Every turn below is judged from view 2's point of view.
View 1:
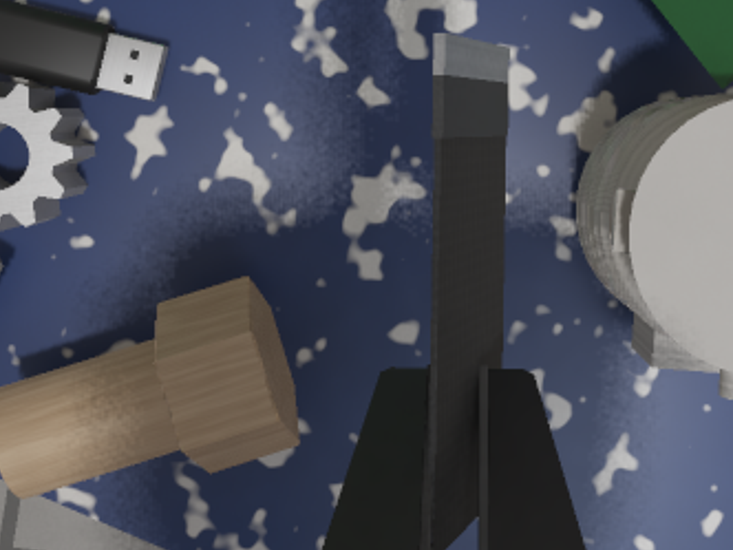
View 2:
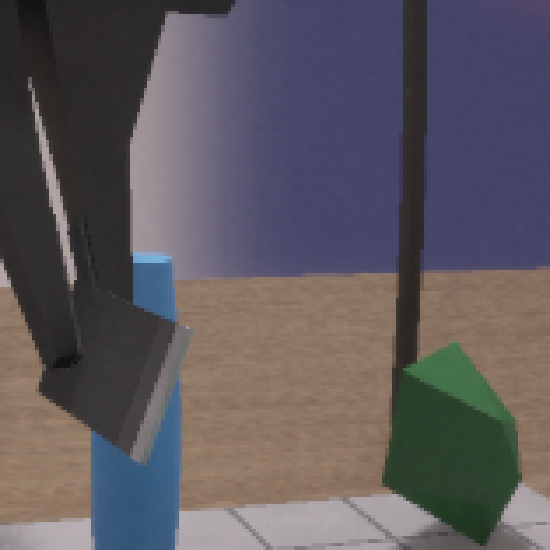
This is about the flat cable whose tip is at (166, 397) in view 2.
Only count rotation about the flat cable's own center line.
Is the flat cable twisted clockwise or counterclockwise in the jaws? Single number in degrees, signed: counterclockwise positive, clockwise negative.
-18
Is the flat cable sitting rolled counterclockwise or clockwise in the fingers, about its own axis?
Clockwise
